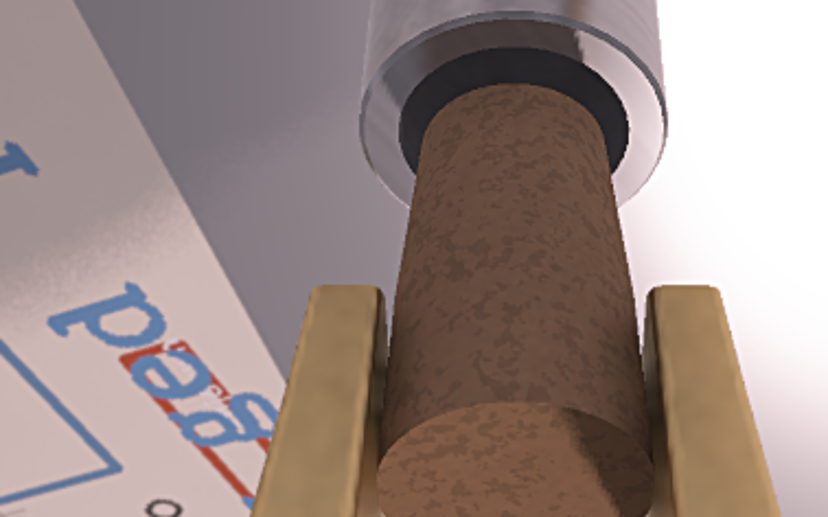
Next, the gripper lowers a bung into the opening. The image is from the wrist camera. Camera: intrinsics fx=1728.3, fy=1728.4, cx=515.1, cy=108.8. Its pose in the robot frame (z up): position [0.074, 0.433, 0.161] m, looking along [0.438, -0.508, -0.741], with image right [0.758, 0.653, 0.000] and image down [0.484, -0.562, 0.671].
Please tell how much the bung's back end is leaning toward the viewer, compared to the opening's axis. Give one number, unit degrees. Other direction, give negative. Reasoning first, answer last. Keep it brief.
Tip at (513, 152)
20 mm back along its center line: (515, 378)
If it were straight, that would be at (513, 378)
The difference has a component of 0.1 px away from the viewer
At about 10.44 px/mm, that's 0.1 / 10.44 = 0.0 mm
Its back end leans asin(0.0 / 20) = 0° that way
=> 0
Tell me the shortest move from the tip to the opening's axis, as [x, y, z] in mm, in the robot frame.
[-0.1, 0.1, 0.0]
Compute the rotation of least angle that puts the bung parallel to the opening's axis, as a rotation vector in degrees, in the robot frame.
[0, 0, 0]
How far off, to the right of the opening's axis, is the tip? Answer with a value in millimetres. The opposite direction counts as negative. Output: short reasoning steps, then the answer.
Tip at (513, 152), opening at (513, 134)
Gap along the axis ≈ 1.6 mm
Pushed straight in, it lands at (513, 136)
Its miss has a component of 0.2 px to the left
Scale that way ≈ 14.24 px/mm
Offset = 0.2 / 14.24 = 0.0 mm
=> 0.0
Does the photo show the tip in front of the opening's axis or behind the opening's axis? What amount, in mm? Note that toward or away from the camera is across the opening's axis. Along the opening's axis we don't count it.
0.2 mm behind
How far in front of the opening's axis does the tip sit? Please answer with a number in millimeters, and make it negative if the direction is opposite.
-0.2
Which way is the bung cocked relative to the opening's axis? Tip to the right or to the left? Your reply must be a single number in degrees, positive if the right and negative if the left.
0
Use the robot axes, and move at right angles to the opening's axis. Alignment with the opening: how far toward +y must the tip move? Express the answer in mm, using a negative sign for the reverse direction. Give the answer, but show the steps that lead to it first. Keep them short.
Move to the right ≈ 0.0 mm, along [0.76, 0.65, 0.00]
Move away from the viewer ≈ -0.2 mm, along [0.65, -0.76, 0.00]
y: 0.0 × 0.65 + -0.2 × -0.76 = 0.2 mm
=> 0.2
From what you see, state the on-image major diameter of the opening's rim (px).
230
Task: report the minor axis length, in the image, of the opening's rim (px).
168
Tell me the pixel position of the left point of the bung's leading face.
(421, 152)
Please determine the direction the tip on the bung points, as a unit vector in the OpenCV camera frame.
[-0.01, -0.67, 0.74]
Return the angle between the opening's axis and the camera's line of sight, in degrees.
43
